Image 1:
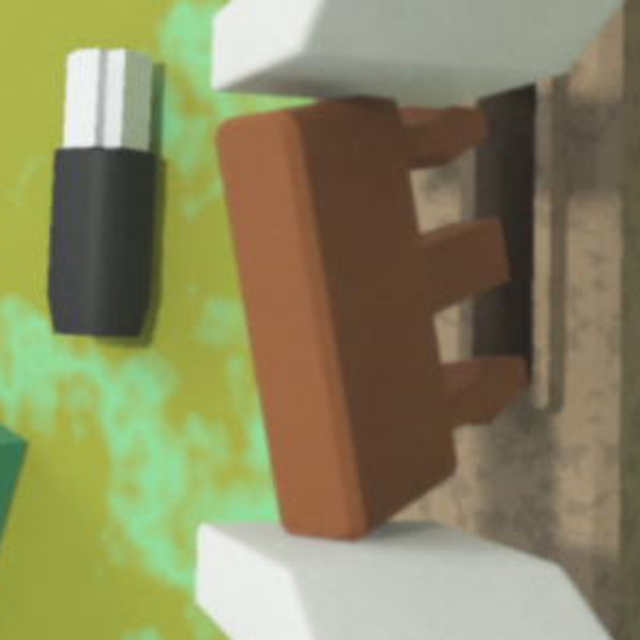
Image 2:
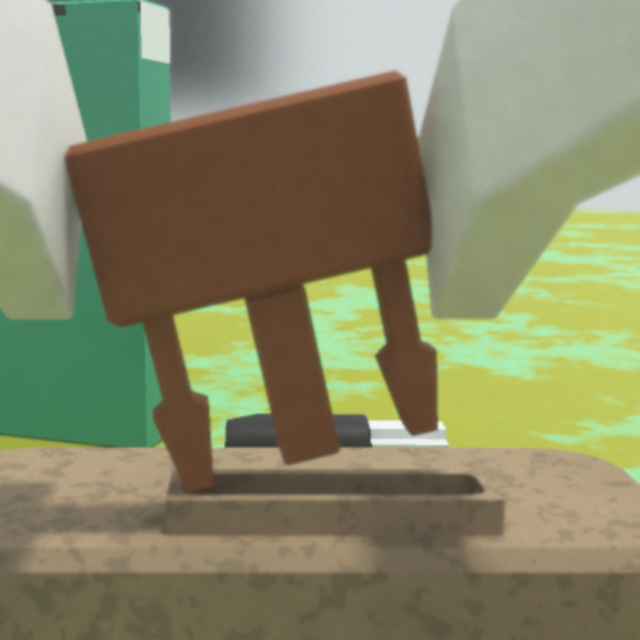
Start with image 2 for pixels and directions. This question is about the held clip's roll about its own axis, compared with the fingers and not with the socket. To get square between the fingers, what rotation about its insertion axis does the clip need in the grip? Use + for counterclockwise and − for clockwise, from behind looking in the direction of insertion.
-5°

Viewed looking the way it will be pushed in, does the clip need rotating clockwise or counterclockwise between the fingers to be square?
clockwise

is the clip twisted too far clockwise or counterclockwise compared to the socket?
counterclockwise

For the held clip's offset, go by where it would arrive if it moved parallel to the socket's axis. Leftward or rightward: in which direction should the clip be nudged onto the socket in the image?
Rightward

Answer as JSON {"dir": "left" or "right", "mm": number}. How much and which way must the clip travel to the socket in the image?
{"dir": "right", "mm": 3}

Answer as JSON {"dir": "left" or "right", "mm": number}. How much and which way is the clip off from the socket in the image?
{"dir": "left", "mm": 3}

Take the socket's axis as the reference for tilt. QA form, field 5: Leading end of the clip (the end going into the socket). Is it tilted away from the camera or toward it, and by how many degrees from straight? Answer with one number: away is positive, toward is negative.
3°

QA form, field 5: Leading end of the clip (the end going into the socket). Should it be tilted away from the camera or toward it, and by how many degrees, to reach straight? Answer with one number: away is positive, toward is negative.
-3°

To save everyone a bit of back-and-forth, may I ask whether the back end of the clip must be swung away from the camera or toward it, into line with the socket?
Away

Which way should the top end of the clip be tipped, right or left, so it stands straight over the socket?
It should be tipped right.

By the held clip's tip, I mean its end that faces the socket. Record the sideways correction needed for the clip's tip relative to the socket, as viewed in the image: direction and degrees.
Left, 13°
